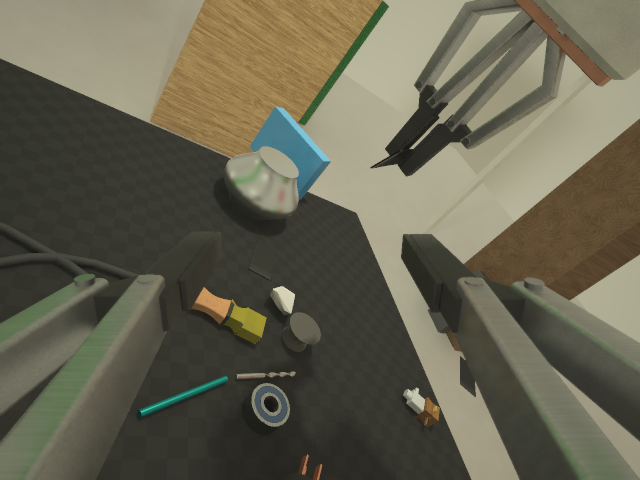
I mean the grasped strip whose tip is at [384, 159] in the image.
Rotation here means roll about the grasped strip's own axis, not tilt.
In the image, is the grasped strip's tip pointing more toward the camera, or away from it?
toward
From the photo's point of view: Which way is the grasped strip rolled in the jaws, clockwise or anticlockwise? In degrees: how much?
15.3° clockwise
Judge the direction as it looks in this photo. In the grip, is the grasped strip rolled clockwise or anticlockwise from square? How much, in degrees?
15.3° clockwise
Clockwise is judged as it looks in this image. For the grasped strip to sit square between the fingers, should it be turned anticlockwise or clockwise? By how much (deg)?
15.3° anticlockwise
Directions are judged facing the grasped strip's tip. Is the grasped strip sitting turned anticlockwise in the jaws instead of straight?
no
